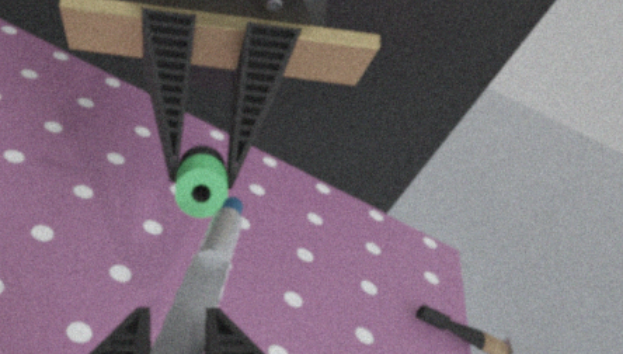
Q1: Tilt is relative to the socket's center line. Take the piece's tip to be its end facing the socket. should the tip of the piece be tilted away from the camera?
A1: no
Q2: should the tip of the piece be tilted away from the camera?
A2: no
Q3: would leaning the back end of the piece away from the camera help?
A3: yes
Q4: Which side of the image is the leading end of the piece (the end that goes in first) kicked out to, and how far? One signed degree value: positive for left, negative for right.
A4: -10°
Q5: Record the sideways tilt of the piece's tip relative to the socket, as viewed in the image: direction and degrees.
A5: Right, 10°
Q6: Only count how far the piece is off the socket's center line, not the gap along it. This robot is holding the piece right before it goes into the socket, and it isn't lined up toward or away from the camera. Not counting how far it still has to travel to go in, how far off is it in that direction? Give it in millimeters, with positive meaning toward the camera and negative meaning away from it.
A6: +3 mm
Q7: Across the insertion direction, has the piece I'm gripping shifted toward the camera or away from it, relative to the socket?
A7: It has shifted toward the camera.
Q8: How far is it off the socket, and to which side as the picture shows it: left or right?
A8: 10 mm to the right
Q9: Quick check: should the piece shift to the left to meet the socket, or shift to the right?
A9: It should shift to the left.
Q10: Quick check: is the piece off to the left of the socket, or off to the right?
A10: It's off to the right.
